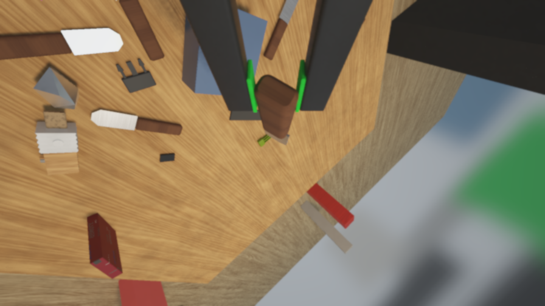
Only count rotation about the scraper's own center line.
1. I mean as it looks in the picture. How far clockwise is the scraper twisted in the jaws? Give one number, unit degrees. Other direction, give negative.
31
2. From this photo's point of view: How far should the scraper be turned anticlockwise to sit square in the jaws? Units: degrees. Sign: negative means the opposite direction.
31
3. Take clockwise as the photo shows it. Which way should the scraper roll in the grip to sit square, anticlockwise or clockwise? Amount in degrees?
31° anticlockwise
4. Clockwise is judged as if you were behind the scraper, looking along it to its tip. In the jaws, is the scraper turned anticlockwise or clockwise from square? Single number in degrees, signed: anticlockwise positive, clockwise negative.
-31
